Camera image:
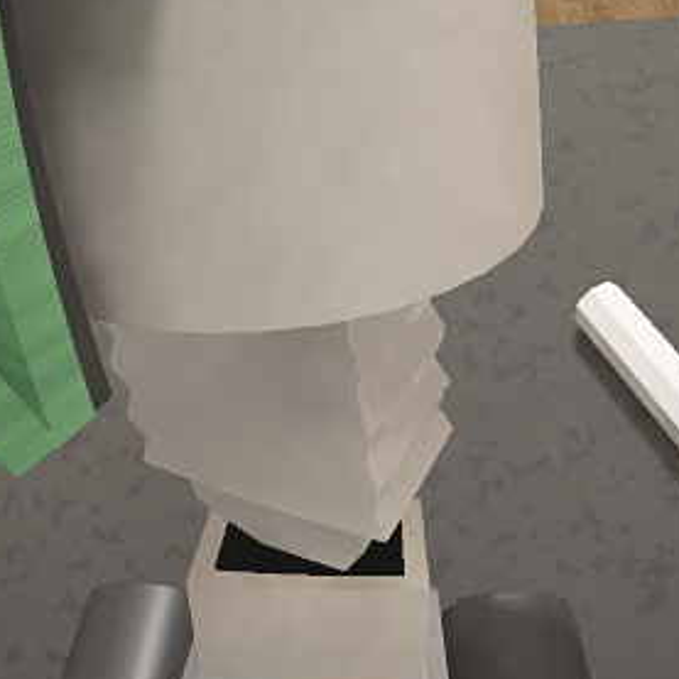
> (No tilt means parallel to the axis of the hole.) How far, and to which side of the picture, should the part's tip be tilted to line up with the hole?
7° to the left
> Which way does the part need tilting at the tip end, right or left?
Left
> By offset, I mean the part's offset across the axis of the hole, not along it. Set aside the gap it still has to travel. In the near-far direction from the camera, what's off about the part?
It's too near the camera.
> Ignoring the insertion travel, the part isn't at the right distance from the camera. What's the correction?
Move it farther from the camera.
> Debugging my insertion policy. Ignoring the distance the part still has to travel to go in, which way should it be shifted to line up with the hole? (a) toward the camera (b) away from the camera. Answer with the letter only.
b
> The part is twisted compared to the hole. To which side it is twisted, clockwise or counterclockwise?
Clockwise
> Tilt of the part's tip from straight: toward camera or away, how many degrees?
Away, 12°
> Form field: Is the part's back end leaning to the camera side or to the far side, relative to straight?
The back end leans 12° to the camera side.
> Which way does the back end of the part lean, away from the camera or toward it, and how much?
Toward the camera, 12 degrees.
